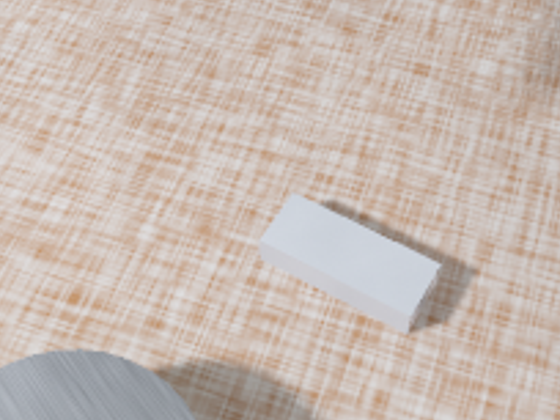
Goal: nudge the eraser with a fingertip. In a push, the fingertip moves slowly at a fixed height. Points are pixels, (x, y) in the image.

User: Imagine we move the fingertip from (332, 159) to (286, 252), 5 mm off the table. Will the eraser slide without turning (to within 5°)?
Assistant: No.
